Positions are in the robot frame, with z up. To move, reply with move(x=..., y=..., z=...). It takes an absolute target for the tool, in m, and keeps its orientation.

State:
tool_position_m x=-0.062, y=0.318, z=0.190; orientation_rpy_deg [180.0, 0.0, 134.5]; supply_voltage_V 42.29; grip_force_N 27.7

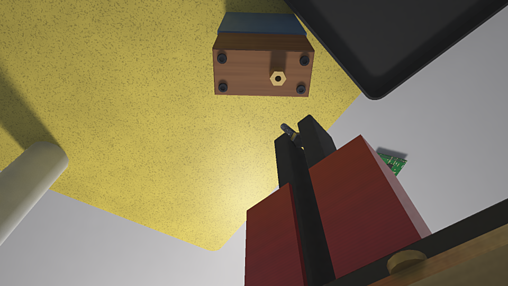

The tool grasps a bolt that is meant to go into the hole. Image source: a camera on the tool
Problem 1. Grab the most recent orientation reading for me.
[180.0, 0.0, 134.5]
